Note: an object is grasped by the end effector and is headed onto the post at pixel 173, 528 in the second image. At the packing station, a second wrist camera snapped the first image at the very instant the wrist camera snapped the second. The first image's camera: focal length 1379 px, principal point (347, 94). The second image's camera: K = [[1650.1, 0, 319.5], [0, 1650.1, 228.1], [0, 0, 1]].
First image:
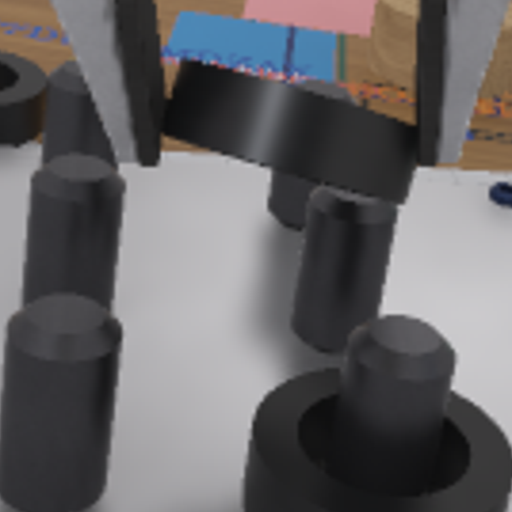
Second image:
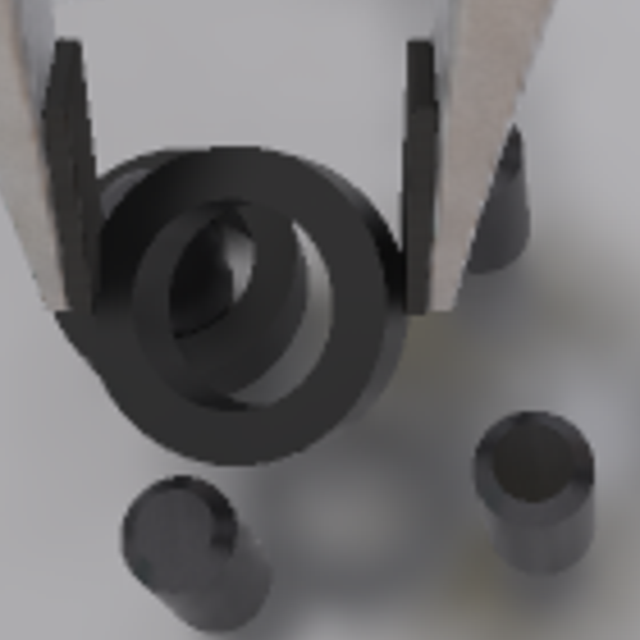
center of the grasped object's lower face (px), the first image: (282, 169)
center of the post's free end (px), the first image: (356, 189)
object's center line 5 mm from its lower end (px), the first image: (294, 128)
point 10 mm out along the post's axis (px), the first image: (368, 120)
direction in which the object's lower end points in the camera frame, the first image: [-0.28, 0.96, -0.04]
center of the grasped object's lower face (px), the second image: (261, 304)
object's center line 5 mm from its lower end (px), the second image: (245, 304)
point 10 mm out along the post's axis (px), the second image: (149, 500)
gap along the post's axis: 10 mm
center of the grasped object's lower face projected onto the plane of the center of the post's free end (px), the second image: (279, 341)
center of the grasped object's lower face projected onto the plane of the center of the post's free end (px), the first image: (270, 245)
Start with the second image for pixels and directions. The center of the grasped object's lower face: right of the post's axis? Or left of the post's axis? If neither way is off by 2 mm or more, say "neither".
right
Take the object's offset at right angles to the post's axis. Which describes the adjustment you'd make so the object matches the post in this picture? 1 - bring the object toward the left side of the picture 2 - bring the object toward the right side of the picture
1
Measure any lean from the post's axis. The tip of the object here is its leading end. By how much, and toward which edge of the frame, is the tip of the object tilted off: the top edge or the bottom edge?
23° toward the top edge
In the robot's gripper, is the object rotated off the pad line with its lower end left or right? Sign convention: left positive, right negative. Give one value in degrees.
-17
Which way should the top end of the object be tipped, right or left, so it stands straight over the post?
It should be tipped right.
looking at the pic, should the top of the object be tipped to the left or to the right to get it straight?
right
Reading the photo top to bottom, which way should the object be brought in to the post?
Toward the bottom
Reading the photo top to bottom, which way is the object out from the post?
Toward the top
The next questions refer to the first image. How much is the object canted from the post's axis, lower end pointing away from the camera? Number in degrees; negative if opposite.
-23
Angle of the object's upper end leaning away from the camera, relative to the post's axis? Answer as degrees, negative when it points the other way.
23
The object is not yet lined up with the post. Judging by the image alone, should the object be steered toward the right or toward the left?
Toward the right
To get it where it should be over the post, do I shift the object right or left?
right
